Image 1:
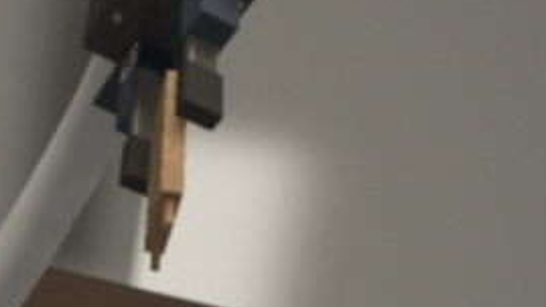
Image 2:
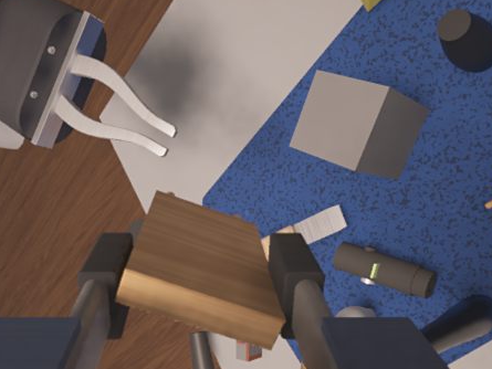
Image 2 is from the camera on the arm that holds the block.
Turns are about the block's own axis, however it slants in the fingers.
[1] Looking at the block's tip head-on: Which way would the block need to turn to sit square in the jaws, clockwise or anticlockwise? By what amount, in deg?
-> clockwise, 20°
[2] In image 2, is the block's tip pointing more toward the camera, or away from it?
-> away
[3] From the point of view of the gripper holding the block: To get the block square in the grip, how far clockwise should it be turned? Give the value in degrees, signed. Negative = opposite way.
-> -20
